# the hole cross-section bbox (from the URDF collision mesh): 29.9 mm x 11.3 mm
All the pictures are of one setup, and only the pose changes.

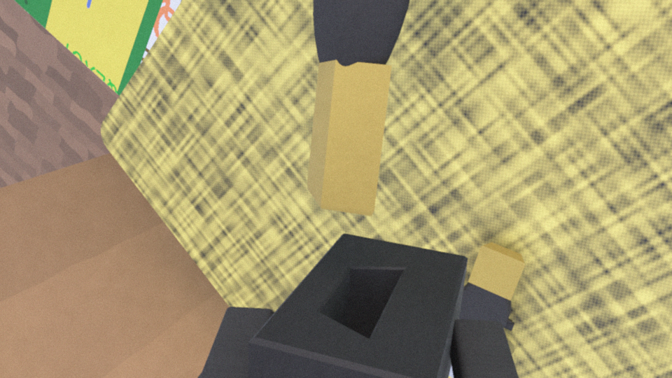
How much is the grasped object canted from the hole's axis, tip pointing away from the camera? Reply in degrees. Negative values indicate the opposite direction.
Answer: -9

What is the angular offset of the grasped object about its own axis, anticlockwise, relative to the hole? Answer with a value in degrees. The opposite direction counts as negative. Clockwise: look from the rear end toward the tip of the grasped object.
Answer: 29

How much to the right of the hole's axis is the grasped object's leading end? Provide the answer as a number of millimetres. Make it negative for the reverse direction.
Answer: -6.8
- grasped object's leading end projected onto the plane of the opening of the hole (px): (329, 285)
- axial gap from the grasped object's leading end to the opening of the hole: 19.4 mm

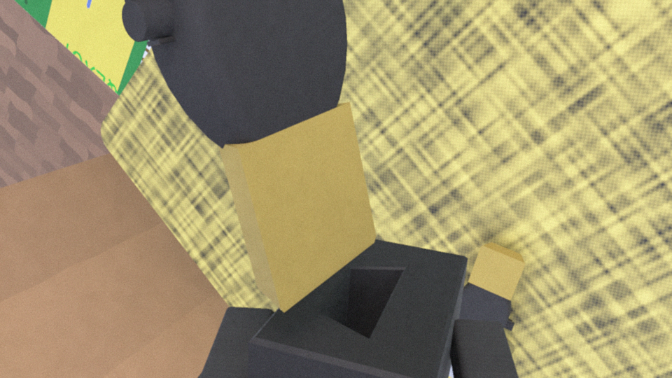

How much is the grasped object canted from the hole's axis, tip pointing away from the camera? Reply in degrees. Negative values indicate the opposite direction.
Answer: 0

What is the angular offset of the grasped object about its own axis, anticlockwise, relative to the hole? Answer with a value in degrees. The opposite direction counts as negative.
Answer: -19

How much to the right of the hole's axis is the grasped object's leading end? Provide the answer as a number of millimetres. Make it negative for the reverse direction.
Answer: -9.3
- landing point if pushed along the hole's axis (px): (311, 329)
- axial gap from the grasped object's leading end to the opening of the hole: 12.0 mm

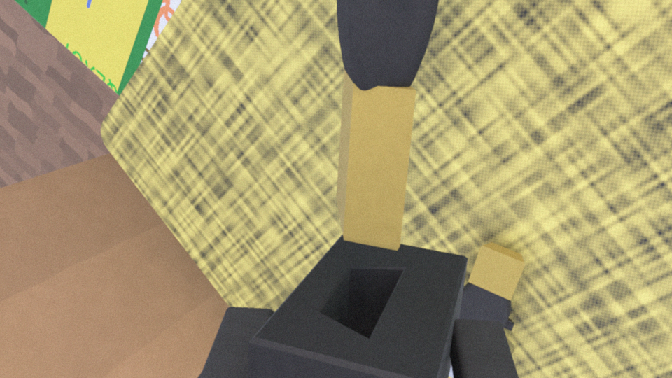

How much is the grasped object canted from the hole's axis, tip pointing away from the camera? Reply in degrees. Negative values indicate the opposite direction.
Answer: 0

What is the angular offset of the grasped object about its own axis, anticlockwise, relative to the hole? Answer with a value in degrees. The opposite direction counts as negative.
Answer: 22

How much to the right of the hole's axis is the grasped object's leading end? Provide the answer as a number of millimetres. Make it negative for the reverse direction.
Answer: -0.9
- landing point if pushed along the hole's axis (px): (356, 307)
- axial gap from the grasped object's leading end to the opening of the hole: 18.4 mm

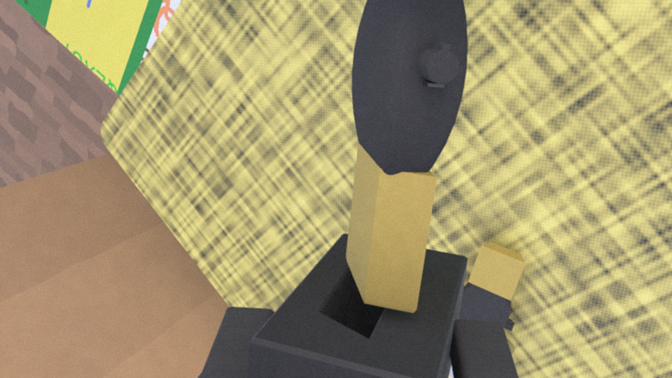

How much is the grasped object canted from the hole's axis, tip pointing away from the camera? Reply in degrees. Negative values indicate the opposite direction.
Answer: -1

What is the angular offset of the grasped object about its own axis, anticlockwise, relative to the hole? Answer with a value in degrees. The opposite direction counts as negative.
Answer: 28

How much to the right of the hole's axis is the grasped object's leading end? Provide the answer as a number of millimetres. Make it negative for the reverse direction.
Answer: 2.5
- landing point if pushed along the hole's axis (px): (374, 294)
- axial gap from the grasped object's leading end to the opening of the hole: 3.2 mm

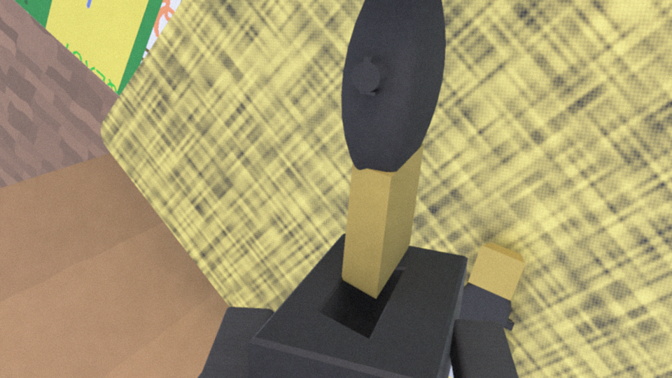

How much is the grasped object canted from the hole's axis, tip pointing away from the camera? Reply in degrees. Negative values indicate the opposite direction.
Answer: 3

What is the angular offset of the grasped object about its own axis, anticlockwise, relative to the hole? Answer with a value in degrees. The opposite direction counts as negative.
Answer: -3

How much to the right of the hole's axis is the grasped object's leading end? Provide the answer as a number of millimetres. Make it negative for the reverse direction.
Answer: 2.3
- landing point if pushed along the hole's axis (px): (374, 269)
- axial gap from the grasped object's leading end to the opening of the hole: 0.8 mm
